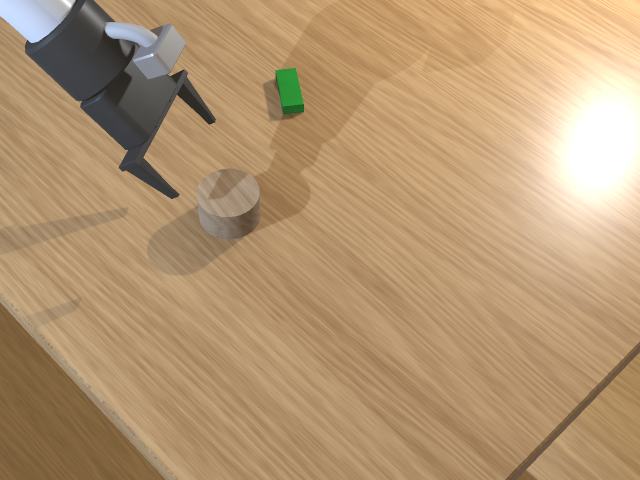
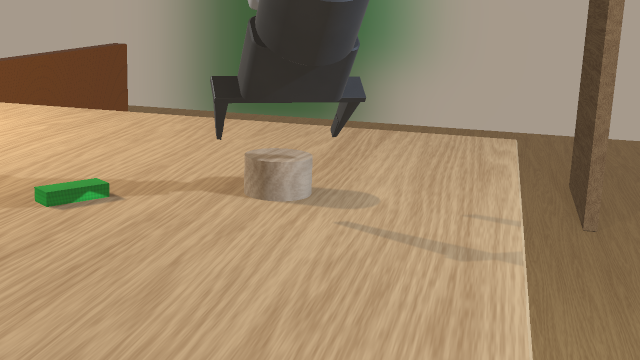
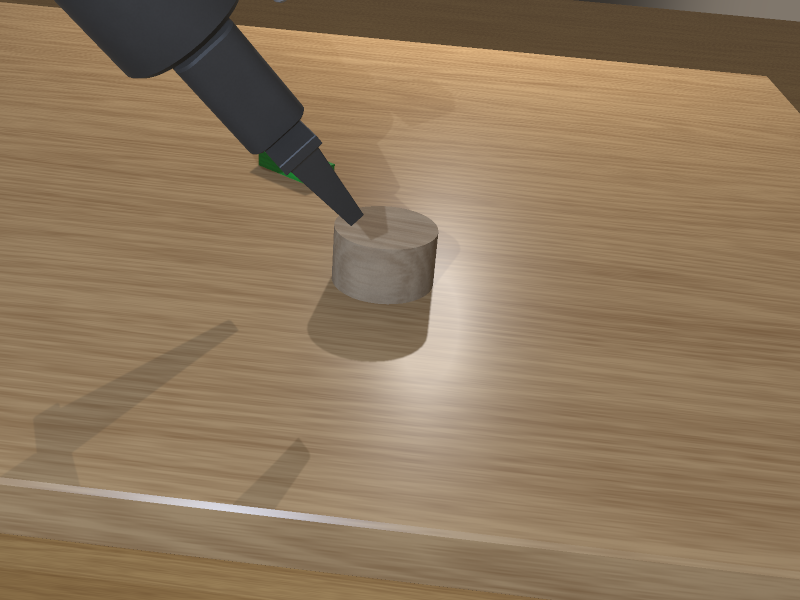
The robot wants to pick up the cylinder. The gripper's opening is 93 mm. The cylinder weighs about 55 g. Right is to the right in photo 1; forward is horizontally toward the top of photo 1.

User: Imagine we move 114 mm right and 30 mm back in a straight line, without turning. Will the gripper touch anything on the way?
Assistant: No
